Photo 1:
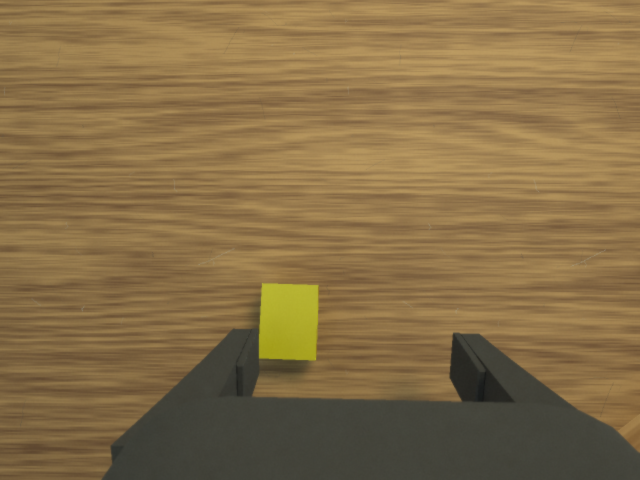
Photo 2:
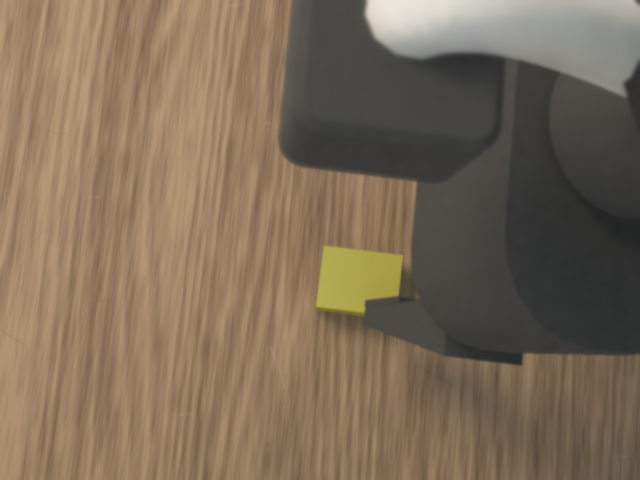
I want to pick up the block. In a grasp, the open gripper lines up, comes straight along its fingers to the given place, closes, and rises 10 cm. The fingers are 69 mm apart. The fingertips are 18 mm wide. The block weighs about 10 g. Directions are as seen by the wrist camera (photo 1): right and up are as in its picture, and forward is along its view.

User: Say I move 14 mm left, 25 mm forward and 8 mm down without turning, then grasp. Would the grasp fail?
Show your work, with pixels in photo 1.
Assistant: Open fingertips: (233, 353) and (397, 356)
Their height above the table: 8 mm
Way in: clear.
The fingers overlap it by 8 mm from their tips.
Width at the pads: 23 mm
Once gripped, the pads press on it about 5° from head-on.
Weight: about 10 g
Center of mass: (290, 320)
The pads can hold that.
Answer: No

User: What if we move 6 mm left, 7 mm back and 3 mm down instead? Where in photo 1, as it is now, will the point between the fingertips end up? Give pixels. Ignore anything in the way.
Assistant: (337, 366)

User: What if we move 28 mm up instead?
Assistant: (354, 275)
